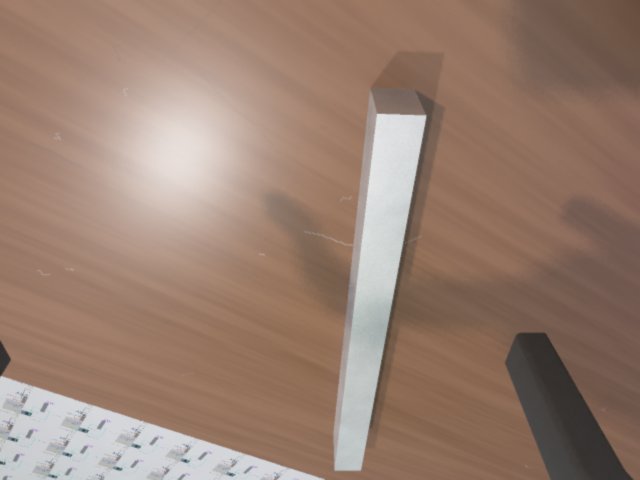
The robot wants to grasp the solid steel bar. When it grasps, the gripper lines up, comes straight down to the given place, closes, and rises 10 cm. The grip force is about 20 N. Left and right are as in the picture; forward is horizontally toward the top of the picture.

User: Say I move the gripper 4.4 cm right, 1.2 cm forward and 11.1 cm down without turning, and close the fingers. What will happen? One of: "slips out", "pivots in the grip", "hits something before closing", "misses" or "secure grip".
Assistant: pivots in the grip

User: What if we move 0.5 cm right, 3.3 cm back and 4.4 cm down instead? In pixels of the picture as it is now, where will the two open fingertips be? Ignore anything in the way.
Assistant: (128, 306) and (458, 309)

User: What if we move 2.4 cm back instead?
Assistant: (42, 411) and (486, 413)

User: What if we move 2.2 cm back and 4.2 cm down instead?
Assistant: (100, 286) and (450, 290)

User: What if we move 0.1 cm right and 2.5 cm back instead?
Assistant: (49, 412) and (492, 414)
